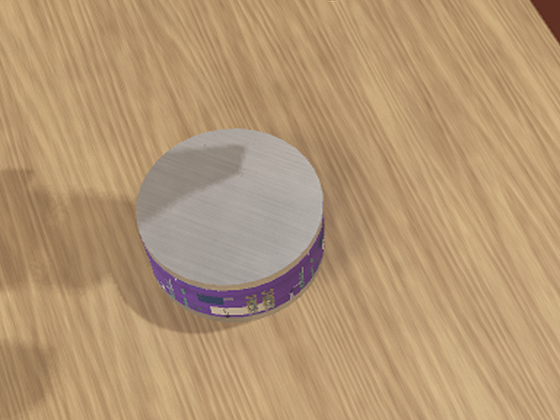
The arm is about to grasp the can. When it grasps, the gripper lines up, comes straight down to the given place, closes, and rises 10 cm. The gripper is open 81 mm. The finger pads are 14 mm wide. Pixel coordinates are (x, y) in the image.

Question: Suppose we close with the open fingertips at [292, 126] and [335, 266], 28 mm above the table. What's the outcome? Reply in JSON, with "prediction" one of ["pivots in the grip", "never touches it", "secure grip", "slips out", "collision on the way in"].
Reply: {"prediction": "slips out"}
